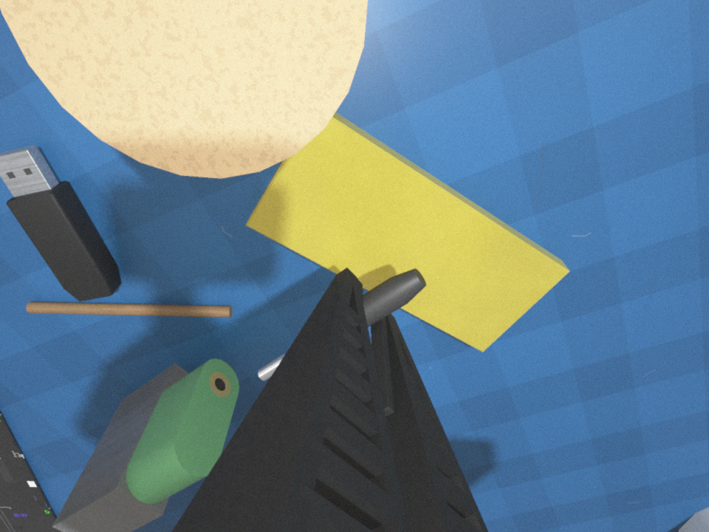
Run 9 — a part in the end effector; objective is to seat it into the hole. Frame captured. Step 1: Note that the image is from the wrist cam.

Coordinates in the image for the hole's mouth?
(220, 384)

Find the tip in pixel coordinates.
(261, 375)

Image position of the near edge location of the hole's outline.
(215, 386)

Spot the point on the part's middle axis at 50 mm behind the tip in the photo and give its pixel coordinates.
(391, 295)

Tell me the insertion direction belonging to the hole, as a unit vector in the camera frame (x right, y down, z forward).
[-0.78, 0.52, 0.34]

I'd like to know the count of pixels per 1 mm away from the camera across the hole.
2.0

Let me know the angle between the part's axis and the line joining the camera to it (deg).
53.4°

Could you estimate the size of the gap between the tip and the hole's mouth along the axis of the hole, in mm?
22.1 mm

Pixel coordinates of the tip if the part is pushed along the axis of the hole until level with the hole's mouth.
(212, 405)

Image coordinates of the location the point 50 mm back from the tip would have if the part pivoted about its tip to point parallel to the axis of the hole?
(391, 295)

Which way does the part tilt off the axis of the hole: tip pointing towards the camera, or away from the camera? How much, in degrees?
Away, 0.2°

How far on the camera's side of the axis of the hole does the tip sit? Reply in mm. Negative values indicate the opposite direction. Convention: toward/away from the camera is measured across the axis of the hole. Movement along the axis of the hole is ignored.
7.8
